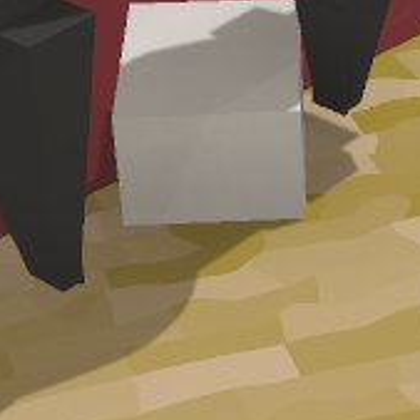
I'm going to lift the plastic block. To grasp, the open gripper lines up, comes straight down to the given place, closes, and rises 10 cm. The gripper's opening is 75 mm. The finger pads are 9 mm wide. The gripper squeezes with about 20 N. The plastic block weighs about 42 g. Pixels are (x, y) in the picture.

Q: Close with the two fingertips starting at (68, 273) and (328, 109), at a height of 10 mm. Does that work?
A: No.
